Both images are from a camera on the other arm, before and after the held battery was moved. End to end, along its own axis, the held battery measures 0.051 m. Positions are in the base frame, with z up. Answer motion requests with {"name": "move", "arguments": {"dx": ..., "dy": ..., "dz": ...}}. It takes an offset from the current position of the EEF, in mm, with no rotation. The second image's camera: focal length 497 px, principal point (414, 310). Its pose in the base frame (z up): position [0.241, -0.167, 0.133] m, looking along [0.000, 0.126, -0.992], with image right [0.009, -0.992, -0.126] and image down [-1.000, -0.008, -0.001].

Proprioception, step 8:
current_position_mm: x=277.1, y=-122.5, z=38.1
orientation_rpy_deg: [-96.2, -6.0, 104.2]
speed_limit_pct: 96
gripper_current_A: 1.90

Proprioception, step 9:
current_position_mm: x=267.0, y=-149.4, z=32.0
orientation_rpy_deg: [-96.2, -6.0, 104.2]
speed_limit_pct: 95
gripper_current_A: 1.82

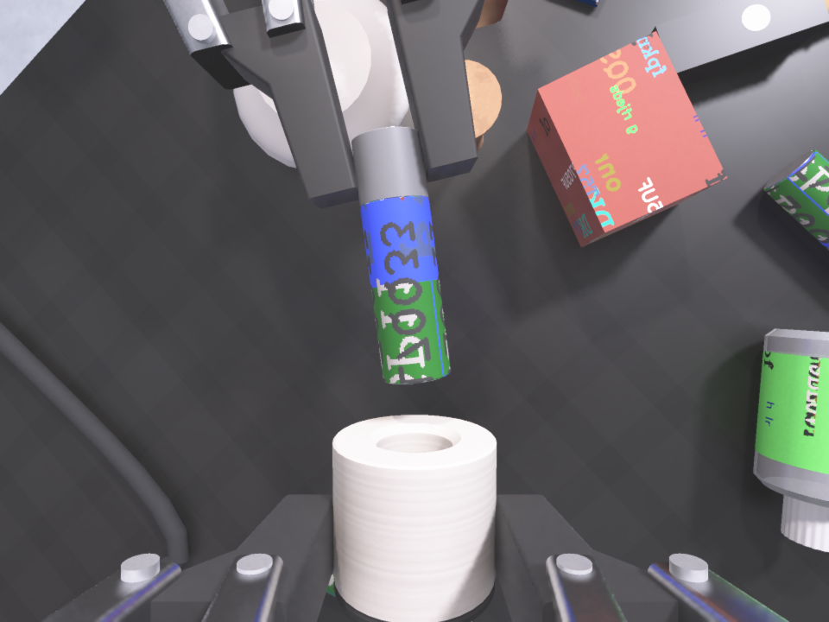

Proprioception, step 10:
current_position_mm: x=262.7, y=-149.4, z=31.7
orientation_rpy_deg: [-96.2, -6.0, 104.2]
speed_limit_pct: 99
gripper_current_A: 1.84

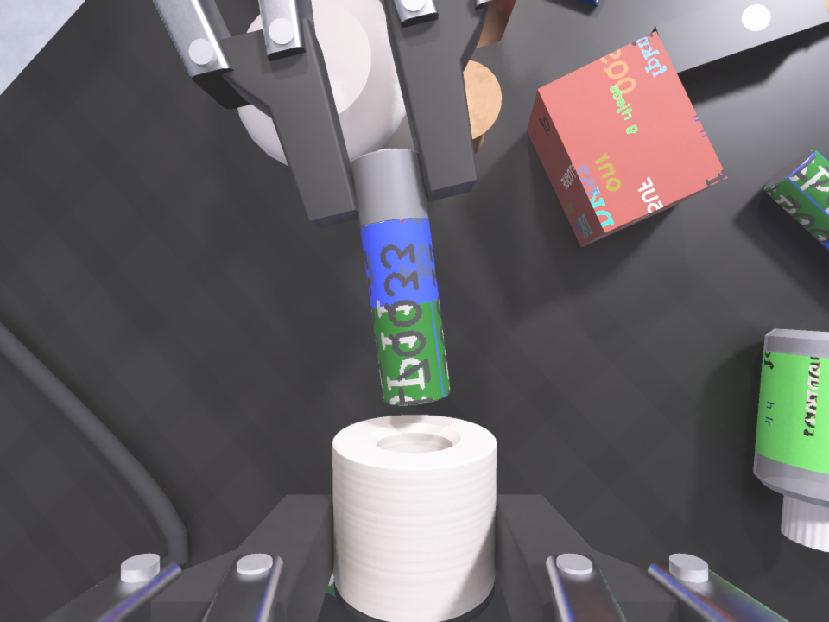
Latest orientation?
[-96.2, -6.0, 104.2]
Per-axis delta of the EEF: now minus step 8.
x=-14.4, y=-26.9, z=-6.4
